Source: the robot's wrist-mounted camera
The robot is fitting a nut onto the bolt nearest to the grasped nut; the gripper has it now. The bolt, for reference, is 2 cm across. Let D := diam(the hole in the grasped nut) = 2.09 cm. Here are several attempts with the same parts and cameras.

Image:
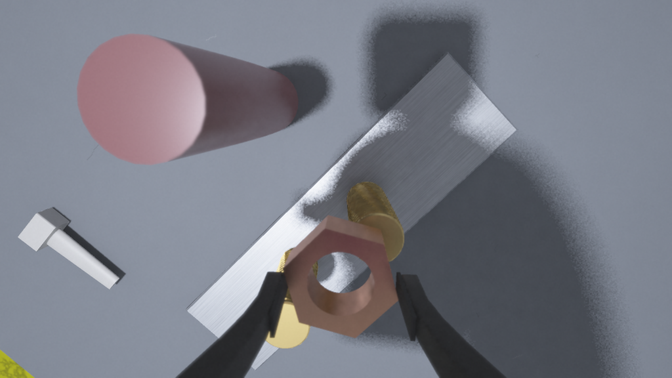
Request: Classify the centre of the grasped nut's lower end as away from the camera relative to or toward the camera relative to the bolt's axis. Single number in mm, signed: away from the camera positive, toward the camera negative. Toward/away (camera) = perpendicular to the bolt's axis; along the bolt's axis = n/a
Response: 5.8
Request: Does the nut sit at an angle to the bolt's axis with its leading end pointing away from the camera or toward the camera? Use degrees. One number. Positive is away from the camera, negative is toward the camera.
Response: 1.7
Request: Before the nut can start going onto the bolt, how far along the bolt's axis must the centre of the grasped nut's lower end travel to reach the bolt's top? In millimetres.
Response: 4.3 mm

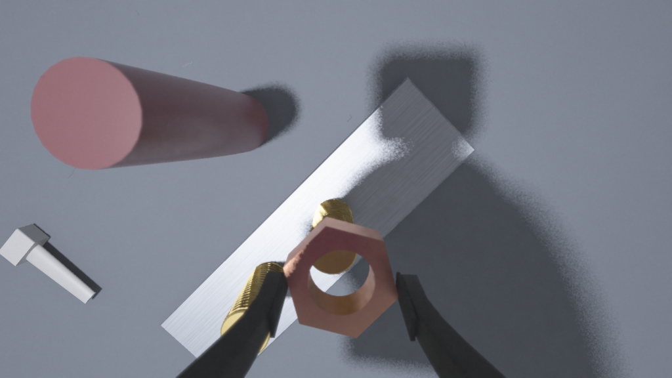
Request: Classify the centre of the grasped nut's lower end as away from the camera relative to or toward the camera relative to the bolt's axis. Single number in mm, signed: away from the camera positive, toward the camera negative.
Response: 2.6
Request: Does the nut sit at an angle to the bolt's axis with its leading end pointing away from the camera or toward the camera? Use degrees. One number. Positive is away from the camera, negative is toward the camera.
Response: 2.3
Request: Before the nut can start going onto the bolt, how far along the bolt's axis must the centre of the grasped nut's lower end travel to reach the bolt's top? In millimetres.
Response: 11.4 mm

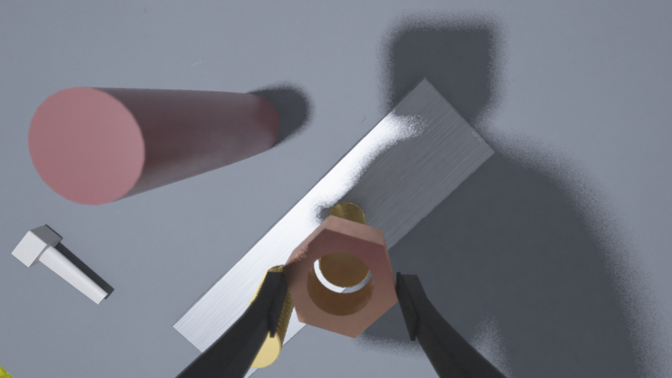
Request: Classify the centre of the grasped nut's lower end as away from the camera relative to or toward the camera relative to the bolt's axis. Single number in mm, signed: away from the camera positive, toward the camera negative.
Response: -2.0
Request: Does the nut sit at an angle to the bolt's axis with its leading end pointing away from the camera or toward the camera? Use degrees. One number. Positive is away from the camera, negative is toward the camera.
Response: 0.1
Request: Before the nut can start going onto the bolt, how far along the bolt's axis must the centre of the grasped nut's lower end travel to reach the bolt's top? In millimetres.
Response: 6.3 mm

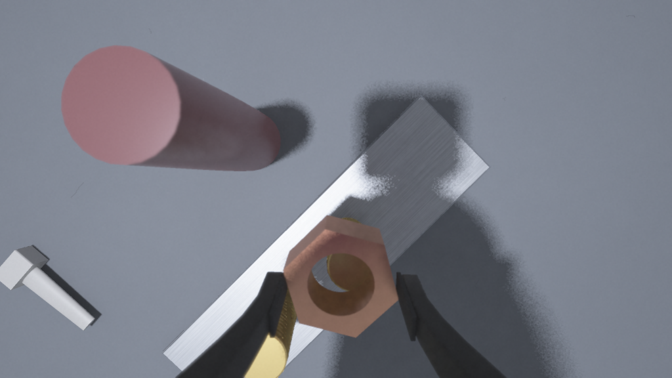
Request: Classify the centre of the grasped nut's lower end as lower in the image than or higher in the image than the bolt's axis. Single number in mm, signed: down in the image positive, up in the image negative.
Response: -1.8
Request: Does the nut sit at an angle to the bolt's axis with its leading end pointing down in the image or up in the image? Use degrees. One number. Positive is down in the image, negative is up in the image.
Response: -8.1
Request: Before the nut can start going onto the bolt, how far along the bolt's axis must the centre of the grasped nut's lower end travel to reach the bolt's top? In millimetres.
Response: Unclear from nearly end-on: roughly 0 to 7 mm. A look from the side would settle it.

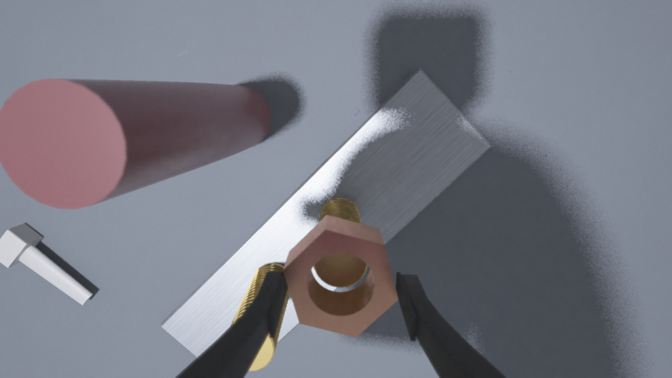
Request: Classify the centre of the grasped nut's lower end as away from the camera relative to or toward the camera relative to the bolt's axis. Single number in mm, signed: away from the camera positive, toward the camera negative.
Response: 0.0
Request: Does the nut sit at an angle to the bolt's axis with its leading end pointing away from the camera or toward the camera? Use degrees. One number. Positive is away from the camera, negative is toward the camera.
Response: 0.0
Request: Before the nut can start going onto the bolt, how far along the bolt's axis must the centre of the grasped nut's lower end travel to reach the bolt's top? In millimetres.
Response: 1.1 mm
